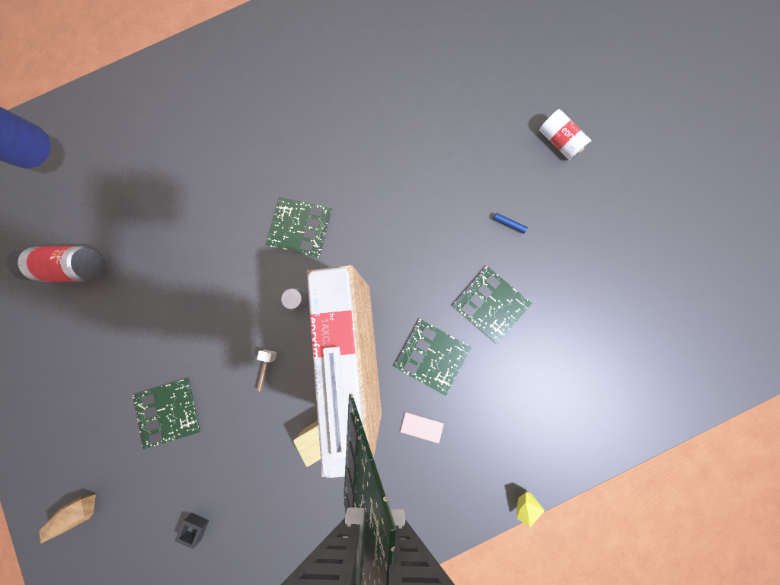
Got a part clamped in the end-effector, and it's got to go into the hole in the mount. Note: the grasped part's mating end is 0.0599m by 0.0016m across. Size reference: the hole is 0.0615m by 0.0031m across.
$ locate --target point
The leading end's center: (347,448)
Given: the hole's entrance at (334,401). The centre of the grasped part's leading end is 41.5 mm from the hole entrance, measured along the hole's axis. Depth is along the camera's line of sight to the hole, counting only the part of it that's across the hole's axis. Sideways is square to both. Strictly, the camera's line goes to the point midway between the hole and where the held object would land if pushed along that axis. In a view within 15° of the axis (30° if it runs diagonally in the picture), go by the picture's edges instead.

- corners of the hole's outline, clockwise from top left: (328,353), (333,352), (341,452), (336,452)
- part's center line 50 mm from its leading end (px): (372,560)
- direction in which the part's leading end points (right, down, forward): [-0.30, -0.22, 0.93]
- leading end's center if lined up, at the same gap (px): (316,424)
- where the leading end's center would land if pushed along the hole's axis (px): (359,420)
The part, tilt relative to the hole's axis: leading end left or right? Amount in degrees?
left, 26°
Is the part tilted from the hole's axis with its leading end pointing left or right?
left
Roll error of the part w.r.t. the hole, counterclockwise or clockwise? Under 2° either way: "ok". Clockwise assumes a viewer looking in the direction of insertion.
clockwise
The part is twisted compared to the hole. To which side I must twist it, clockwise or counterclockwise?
Counterclockwise
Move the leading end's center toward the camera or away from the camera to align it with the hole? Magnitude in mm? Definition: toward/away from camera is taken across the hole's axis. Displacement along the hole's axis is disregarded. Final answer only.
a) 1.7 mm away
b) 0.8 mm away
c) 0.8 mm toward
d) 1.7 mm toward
d
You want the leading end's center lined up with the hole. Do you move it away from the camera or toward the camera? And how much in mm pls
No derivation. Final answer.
toward, 1.7 mm
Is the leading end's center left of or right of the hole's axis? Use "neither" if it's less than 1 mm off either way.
right
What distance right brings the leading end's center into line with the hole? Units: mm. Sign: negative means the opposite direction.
-19.0
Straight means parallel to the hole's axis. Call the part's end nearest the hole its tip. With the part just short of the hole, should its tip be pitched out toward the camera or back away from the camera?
Back away from the camera
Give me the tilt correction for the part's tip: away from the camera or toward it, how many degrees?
Away from the camera, 7°
